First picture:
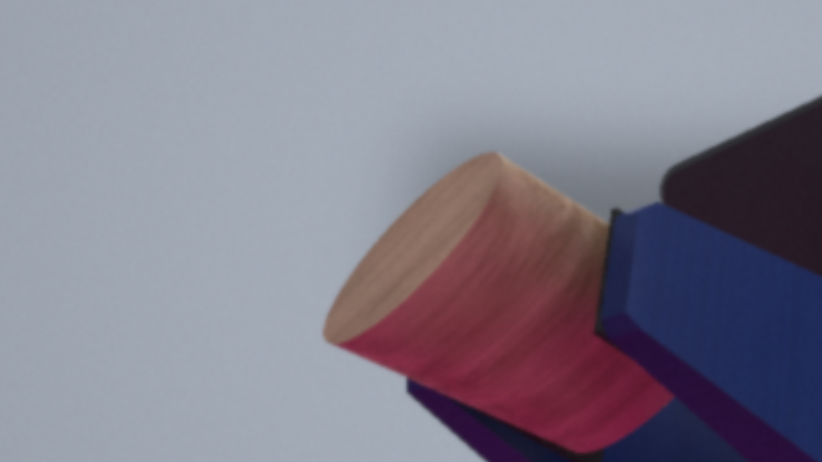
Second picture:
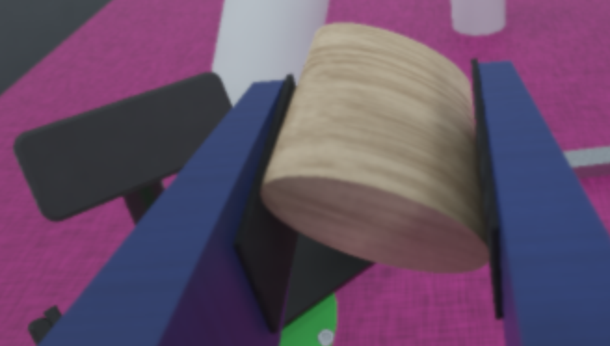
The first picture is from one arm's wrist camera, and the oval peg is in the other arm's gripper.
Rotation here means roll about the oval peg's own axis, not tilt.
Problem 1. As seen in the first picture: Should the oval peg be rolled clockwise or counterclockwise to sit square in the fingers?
Clockwise

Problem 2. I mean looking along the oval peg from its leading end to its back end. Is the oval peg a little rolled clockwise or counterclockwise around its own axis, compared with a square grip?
Counterclockwise

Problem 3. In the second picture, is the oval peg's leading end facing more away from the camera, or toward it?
Away
